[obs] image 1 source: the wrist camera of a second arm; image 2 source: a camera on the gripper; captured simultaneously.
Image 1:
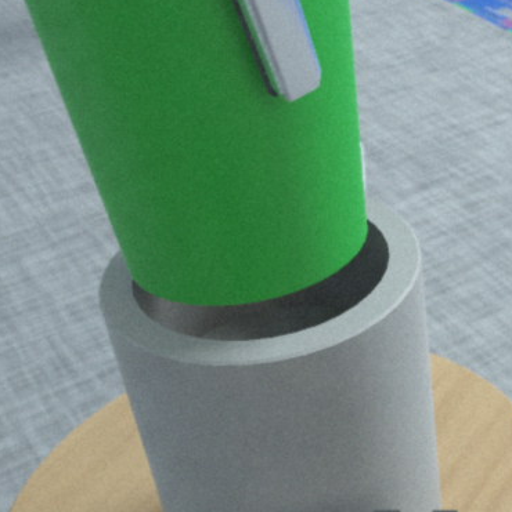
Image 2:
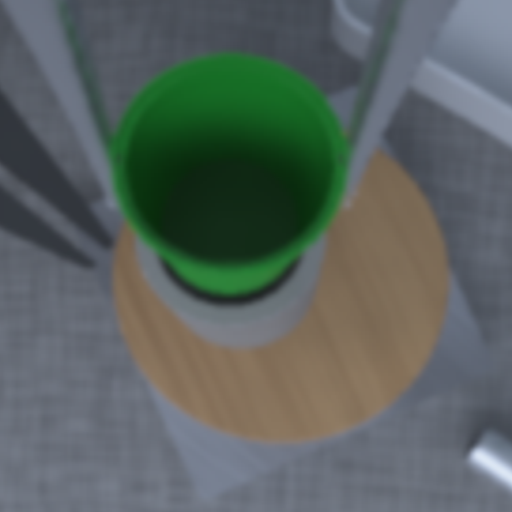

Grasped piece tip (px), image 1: (249, 240)
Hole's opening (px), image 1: (263, 263)
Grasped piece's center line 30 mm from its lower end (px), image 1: (204, 40)
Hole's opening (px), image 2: (230, 232)
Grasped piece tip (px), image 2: (229, 223)
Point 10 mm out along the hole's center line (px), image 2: (227, 224)
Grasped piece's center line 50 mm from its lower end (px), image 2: (229, 165)
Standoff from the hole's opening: 4.5 mm
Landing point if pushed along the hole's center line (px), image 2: (230, 227)
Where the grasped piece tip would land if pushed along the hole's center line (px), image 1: (254, 265)
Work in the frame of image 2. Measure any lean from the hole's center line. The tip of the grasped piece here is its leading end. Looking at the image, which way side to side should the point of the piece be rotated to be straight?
Right
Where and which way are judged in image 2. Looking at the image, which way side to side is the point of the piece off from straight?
Left
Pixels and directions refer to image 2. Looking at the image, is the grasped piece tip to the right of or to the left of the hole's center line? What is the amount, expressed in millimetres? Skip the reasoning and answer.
Right, 0.2 mm
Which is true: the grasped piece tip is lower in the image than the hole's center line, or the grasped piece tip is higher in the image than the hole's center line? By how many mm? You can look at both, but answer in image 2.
Higher, 1.3 mm
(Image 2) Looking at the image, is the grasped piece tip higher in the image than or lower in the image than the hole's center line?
Higher
